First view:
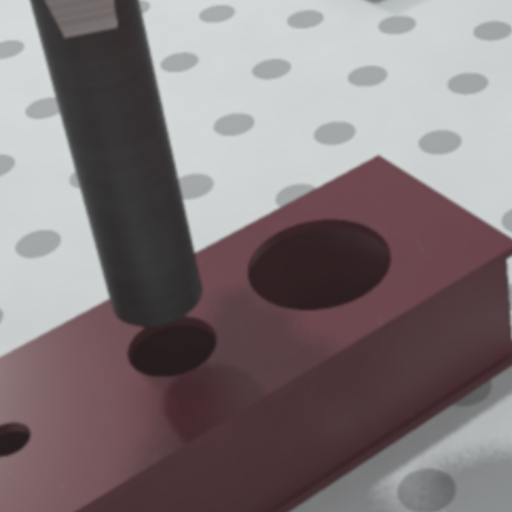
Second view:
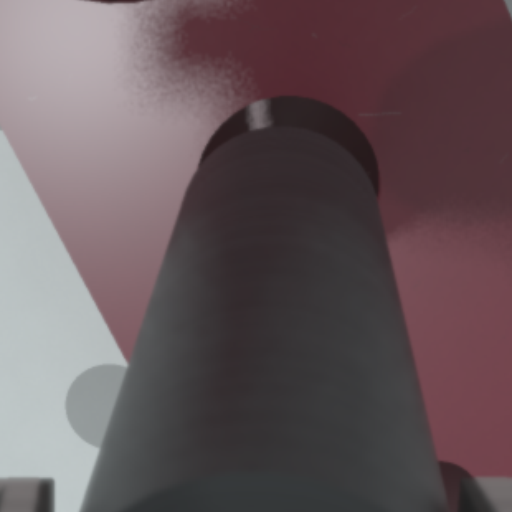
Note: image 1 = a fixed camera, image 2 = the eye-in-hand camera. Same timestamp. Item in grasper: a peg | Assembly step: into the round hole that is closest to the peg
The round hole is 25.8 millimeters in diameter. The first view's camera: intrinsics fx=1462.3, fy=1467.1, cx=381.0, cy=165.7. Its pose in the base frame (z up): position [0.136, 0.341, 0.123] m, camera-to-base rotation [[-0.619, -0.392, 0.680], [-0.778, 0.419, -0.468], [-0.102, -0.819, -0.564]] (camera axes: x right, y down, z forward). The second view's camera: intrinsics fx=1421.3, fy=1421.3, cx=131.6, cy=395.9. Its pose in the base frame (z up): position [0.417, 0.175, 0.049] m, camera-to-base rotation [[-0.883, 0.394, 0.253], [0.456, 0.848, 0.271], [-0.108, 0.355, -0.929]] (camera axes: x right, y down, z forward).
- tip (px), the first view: (158, 301)
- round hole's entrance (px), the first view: (172, 346)
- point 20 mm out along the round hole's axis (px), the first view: (159, 291)
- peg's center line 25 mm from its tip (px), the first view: (141, 230)
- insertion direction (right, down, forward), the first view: [0.10, 0.82, 0.56]
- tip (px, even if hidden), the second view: (279, 222)
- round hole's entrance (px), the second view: (287, 188)
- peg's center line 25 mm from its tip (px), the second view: (276, 275)
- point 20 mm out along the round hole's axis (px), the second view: (286, 223)
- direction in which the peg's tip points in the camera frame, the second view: [0.11, -0.35, 0.93]
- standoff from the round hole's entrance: 16 mm
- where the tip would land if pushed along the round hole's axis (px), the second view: (280, 194)
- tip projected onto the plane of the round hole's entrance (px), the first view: (168, 344)
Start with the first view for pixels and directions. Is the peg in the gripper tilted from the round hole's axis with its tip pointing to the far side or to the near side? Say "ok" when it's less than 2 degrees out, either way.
ok
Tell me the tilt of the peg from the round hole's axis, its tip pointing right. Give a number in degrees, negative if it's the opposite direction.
0.0
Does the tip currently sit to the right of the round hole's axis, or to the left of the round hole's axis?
left
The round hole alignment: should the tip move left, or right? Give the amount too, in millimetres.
right, 1 mm
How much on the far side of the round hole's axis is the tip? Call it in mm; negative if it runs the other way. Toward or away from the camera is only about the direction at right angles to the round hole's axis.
+1
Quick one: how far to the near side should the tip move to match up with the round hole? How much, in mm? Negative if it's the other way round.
+1
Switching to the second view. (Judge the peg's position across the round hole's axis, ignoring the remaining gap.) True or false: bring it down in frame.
False
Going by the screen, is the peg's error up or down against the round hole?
The error is down on the screen.
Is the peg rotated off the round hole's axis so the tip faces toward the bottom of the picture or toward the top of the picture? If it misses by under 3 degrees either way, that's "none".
none
